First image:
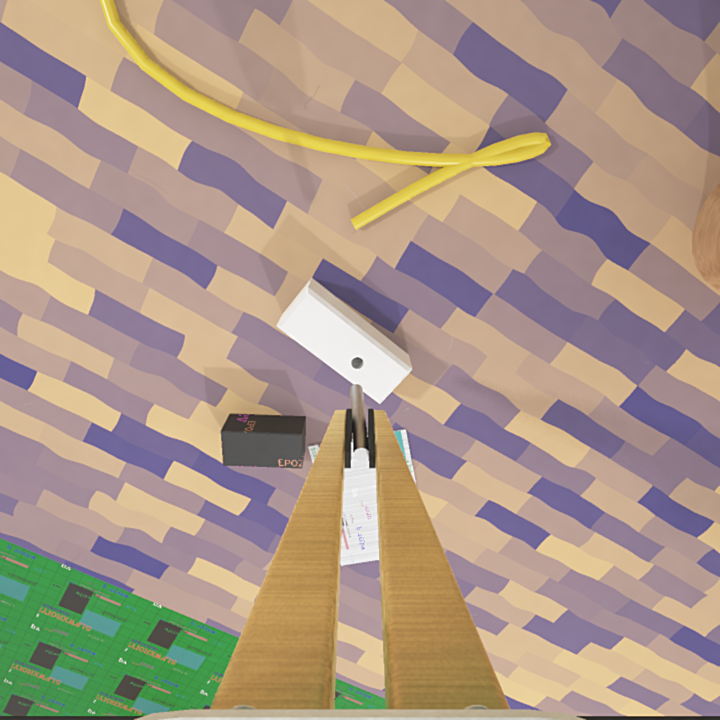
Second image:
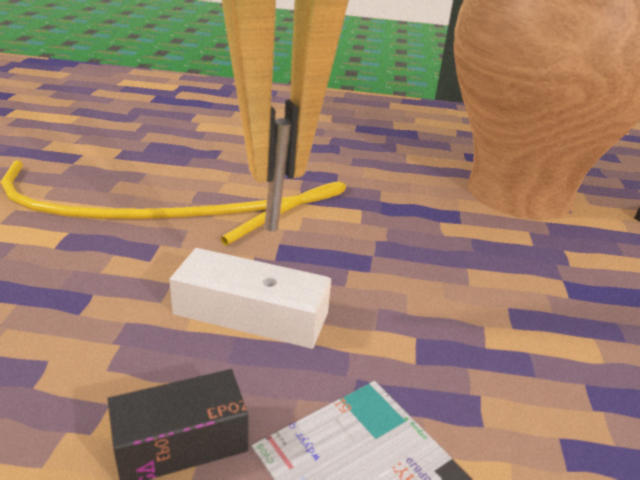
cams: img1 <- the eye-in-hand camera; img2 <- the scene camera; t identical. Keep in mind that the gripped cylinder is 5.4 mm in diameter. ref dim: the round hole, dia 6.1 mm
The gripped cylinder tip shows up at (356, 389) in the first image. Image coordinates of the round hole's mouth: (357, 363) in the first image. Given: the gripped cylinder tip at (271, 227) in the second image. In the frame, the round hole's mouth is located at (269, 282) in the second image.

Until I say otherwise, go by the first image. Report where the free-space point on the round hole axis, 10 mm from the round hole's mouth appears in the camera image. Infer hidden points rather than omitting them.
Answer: (357, 371)

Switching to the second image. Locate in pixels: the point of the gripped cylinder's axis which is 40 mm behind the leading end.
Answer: (282, 132)

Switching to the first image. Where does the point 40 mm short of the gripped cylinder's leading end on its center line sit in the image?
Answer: (360, 447)

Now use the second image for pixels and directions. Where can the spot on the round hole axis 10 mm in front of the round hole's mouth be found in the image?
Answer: (270, 262)

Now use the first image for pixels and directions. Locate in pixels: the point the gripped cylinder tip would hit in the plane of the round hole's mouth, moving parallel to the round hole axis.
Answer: (356, 364)

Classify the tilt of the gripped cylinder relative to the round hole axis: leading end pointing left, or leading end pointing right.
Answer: left

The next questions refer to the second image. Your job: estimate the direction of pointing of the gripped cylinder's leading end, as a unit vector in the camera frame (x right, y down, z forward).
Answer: [-0.14, 0.79, 0.59]

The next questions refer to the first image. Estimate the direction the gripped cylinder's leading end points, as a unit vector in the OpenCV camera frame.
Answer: [-0.05, -0.45, 0.89]

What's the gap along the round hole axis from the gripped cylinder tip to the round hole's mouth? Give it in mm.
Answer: 27.1 mm

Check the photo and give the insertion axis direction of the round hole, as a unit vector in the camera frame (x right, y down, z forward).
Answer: [0.00, -0.37, 0.93]

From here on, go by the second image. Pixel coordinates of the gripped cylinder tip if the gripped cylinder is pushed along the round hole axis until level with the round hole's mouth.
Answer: (269, 283)

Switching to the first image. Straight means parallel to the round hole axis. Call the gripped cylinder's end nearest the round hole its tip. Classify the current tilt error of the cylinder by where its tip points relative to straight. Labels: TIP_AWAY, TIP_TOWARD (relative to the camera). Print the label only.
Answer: TIP_TOWARD

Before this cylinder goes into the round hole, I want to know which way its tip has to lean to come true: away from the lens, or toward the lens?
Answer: Away from the lens

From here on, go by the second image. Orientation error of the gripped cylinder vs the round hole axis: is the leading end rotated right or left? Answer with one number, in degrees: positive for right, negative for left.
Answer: -4
